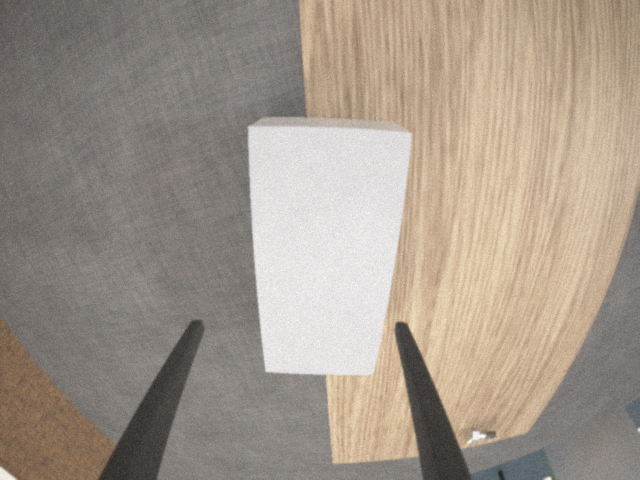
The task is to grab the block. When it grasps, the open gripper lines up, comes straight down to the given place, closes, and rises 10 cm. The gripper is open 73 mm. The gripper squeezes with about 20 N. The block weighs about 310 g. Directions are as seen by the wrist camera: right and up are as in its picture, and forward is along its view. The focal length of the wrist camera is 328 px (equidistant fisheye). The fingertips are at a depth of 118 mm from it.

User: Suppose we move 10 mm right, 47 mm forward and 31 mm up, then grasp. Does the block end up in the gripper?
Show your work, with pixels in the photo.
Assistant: Open fingertips: [252, 243] and [394, 243]
Their height above the table: 20 mm
Way in: clear.
The fingers overlap it by 19 mm from their tips.
Width at the pads: 64 mm
Once gripped, the pads press on it head-on.
Weight: about 310 g
Center of mass: [324, 258], 9 mm horizontally from the middle of where it's gripped
The pads can hold that.
Answer: Yes.

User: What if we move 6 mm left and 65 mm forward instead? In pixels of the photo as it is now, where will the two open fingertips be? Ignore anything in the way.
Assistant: [232, 296] and [359, 297]

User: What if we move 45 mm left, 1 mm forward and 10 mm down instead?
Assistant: [113, 336] and [274, 351]

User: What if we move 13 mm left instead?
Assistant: [174, 322] and [361, 328]

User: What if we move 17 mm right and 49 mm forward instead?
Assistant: [266, 303] and [405, 302]

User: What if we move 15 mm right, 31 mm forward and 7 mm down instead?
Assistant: [257, 323] and [411, 322]

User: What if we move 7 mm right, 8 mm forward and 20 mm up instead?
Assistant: [224, 272] and [409, 272]

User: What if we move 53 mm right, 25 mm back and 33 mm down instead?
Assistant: [343, 441] and [534, 414]

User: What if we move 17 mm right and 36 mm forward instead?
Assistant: [261, 308] and [412, 306]
